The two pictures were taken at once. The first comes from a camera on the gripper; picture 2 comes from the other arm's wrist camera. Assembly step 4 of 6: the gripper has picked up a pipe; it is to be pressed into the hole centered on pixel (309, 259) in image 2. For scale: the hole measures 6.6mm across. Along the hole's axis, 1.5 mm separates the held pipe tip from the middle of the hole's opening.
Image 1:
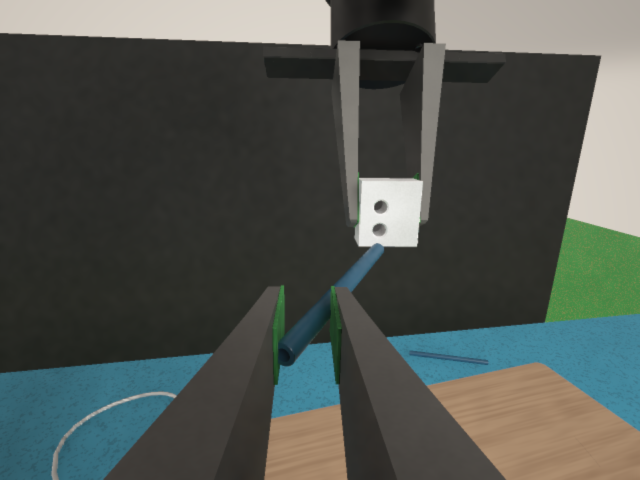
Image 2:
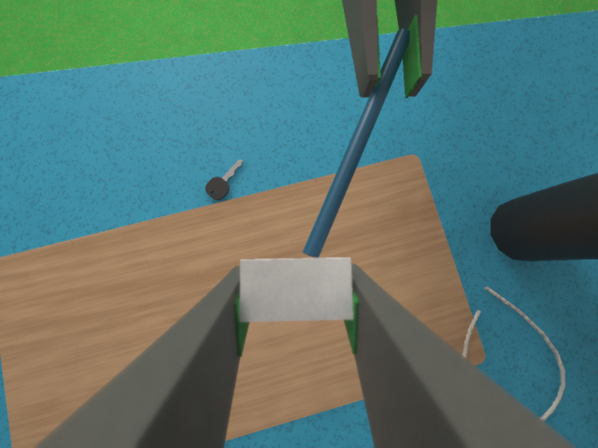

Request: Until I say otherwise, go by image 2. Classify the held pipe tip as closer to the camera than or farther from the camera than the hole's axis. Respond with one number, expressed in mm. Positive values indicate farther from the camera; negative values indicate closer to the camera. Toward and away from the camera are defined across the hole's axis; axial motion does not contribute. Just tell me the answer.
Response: 9.2

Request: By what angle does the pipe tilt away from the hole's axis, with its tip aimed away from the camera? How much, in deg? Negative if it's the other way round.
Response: -2

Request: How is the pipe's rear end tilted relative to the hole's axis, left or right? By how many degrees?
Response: 24° right

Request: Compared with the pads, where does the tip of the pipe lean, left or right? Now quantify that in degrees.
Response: 24° left
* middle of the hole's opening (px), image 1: [379, 230]
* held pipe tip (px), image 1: [377, 249]
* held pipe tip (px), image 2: [310, 255]
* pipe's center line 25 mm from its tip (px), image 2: [336, 194]
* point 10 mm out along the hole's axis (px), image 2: [309, 230]
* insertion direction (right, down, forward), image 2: [0.02, 0.99, -0.12]
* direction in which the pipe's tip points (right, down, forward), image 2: [-0.40, 0.91, -0.13]
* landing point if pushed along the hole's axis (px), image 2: [310, 259]
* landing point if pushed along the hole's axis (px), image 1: [377, 248]

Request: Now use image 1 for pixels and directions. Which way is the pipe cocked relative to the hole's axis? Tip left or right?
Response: right
